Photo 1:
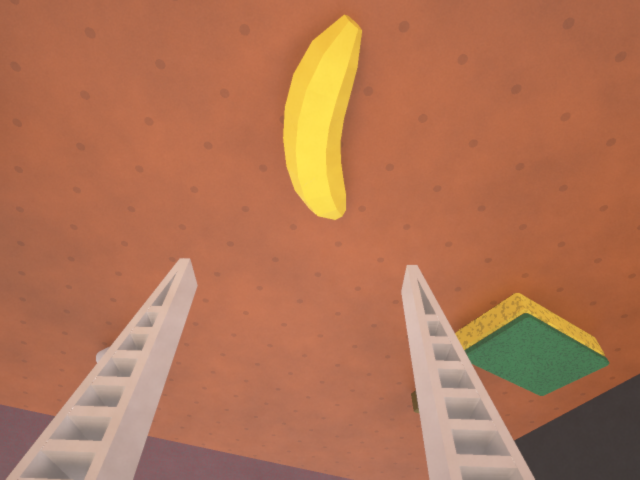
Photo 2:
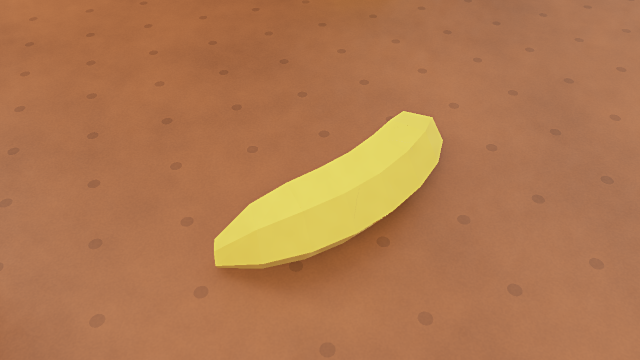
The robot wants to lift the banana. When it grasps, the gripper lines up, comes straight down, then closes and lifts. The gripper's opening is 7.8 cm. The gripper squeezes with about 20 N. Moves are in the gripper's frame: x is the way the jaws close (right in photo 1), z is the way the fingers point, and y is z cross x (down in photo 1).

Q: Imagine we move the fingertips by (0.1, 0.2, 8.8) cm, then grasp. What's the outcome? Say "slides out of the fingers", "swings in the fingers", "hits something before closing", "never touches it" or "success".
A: success
